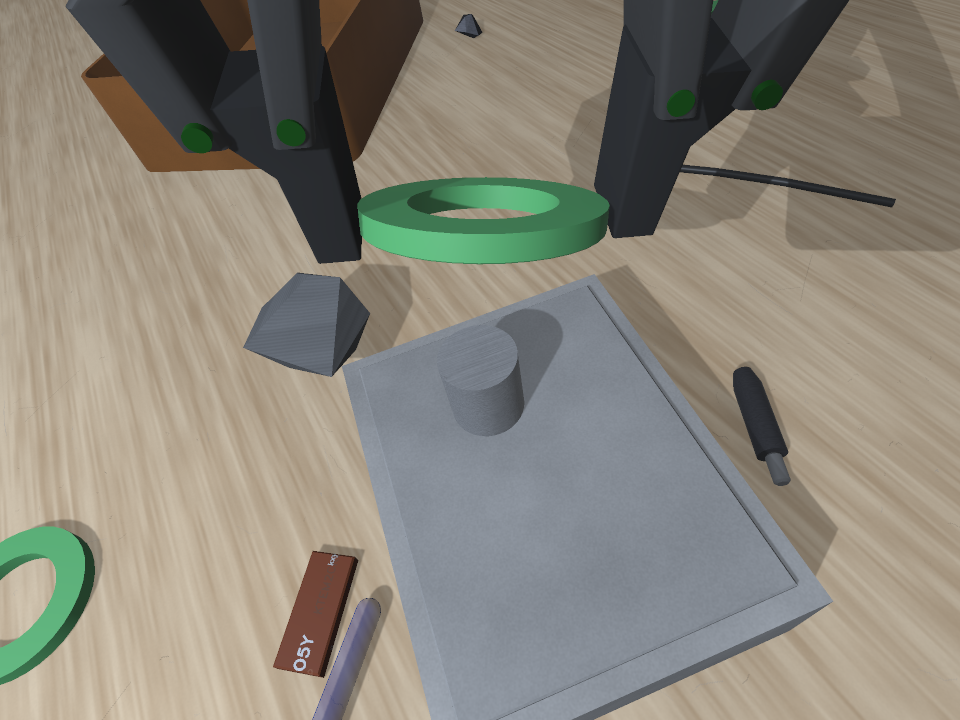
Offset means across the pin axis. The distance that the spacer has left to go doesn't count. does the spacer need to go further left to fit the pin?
yes
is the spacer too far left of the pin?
no
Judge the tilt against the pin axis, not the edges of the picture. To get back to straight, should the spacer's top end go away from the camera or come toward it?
Toward
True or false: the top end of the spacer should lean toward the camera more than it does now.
True
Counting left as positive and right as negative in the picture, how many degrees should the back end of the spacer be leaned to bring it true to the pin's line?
10°
